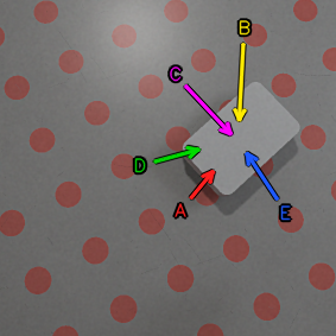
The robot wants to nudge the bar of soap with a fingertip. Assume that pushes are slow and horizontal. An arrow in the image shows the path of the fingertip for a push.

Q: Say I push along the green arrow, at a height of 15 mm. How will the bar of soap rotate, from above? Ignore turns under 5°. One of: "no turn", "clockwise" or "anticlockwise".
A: no turn
